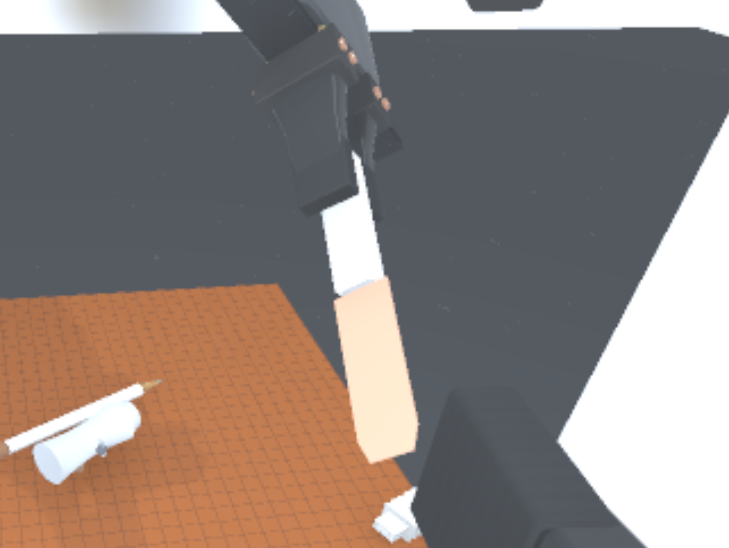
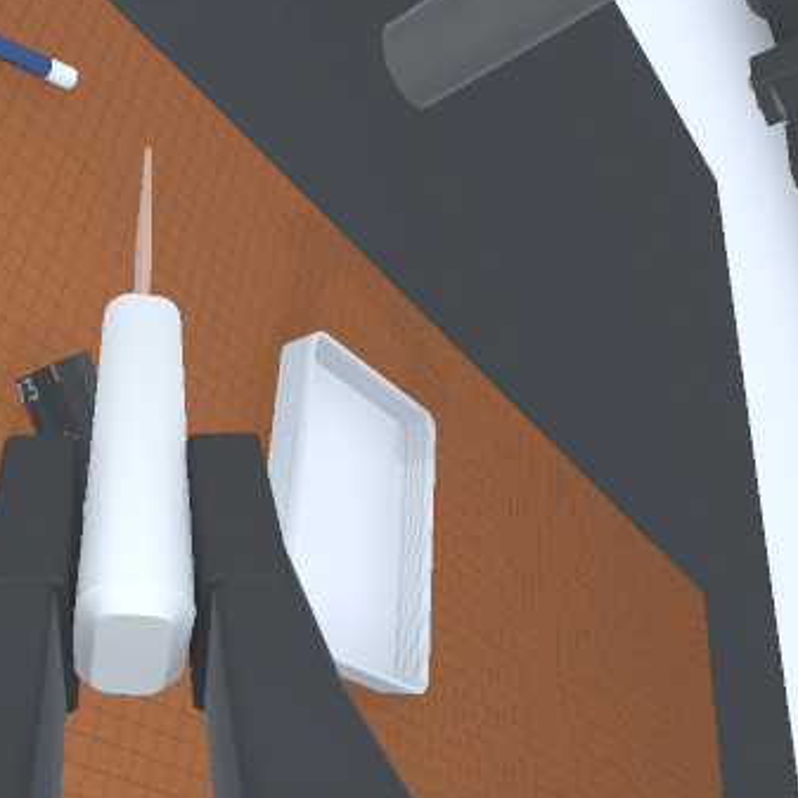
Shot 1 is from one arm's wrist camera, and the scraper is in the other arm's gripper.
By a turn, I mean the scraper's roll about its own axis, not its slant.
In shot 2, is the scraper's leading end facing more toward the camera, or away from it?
Away
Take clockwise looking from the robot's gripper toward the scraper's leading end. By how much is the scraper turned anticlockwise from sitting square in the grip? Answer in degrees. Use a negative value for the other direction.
-6
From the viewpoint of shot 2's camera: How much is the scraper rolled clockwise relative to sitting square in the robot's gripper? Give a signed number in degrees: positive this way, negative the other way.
6
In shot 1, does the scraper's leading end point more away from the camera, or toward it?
Toward
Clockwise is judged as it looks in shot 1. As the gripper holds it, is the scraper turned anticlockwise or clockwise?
Anticlockwise
